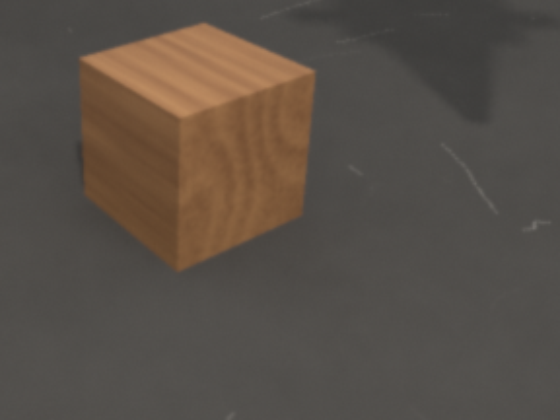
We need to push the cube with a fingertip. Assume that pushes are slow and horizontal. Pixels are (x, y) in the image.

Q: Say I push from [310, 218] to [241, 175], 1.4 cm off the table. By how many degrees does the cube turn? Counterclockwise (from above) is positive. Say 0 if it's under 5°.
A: 15

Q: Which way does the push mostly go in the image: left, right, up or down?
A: left
